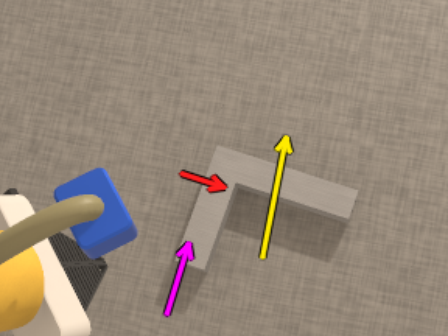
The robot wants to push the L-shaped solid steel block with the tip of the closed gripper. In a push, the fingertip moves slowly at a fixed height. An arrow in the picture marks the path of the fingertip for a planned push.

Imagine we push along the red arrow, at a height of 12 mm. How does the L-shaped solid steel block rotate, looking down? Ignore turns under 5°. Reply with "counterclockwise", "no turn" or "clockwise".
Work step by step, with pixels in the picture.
The push goes from (182, 173) to (223, 187).
In the picture, it goes mostly right.
The center of mass is at (254, 199).
The push's line passes through the center of mass.
Pushing right, through the center of mass, slides it with almost no turn.
Answer: no turn
